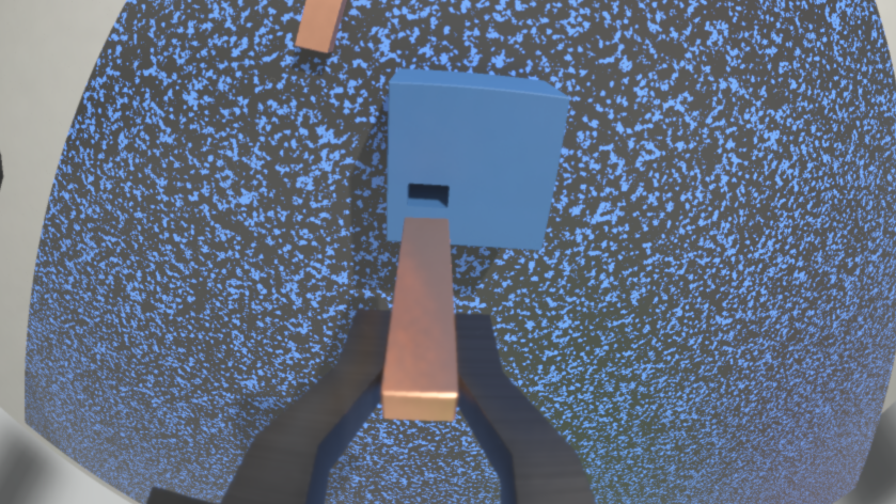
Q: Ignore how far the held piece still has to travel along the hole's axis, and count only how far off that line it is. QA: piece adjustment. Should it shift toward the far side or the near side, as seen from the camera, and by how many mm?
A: Near side, 5.6 mm
